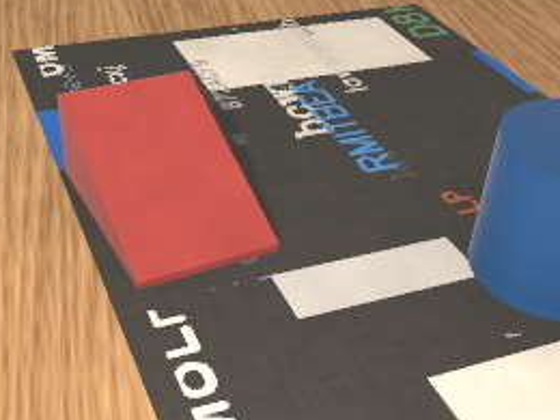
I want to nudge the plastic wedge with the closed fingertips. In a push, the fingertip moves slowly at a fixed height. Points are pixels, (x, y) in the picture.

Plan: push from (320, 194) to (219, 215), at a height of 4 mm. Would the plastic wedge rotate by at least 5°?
Yes.
